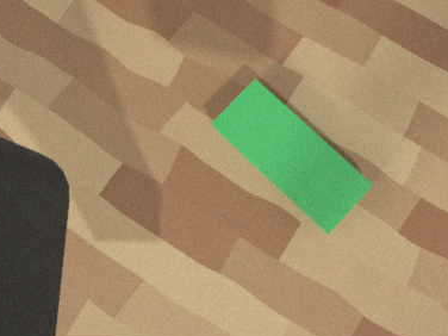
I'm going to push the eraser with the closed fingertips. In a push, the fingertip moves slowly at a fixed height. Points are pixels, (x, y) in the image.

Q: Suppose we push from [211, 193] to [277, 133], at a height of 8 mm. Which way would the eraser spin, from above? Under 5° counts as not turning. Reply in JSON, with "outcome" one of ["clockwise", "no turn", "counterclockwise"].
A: {"outcome": "clockwise"}
